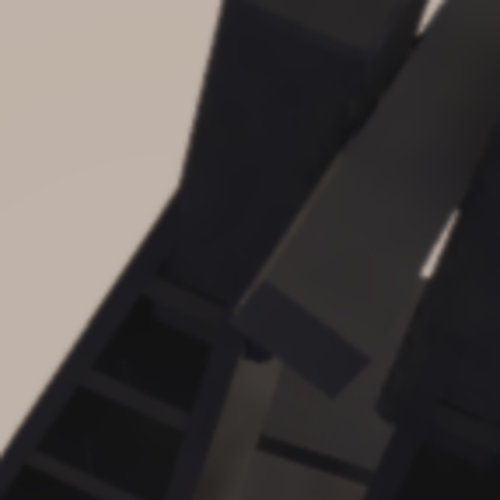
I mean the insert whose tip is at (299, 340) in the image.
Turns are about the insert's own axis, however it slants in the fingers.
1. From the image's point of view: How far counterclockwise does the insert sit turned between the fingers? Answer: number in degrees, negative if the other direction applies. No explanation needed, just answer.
-17
